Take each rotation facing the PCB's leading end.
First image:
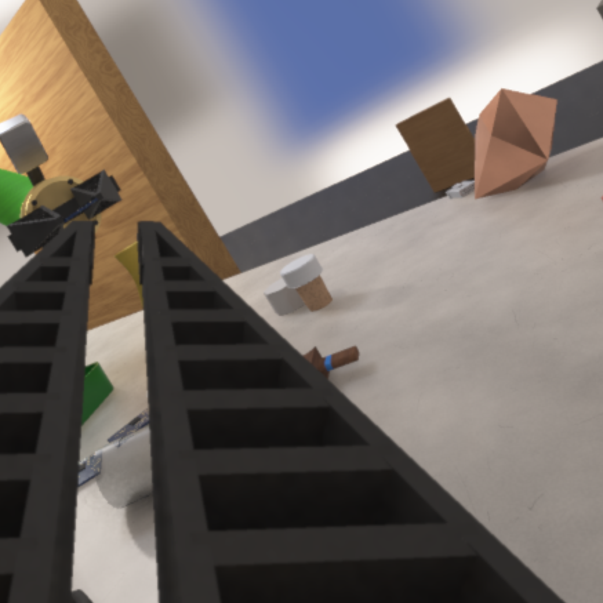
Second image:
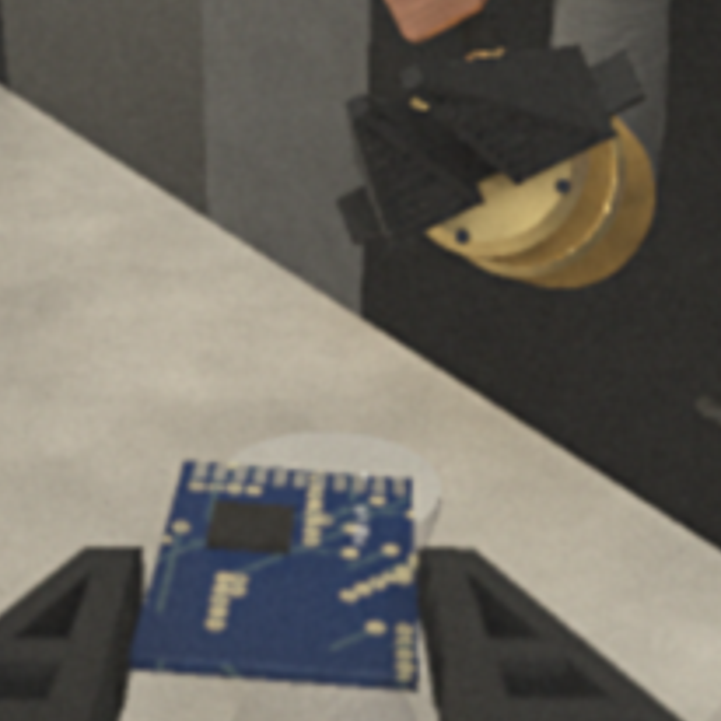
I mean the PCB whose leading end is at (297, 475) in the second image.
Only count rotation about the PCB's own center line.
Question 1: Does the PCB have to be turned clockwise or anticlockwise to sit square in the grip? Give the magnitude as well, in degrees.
3 degrees clockwise
